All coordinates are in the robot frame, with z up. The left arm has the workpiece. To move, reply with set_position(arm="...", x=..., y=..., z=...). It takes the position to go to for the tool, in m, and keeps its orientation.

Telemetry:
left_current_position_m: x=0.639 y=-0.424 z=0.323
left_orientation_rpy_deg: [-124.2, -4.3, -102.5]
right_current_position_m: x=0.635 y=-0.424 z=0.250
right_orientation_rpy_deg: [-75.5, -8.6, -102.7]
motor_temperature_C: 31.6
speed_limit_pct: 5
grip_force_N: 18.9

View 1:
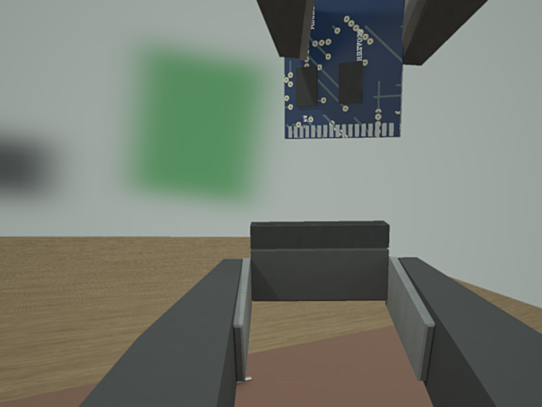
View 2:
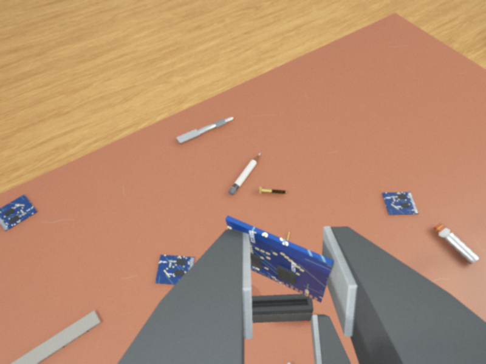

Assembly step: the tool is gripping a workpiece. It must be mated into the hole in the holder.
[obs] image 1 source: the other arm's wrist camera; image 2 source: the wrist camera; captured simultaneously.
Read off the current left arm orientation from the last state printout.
[-124.2, -4.3, -102.5]
